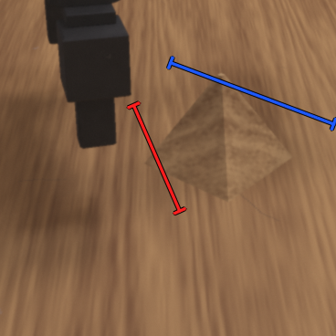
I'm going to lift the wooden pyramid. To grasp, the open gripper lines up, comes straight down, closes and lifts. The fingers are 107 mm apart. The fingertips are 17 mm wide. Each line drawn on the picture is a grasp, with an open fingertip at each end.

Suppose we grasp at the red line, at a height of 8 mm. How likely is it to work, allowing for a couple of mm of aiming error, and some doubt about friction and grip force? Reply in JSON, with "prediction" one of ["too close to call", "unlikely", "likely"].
{"prediction": "unlikely"}
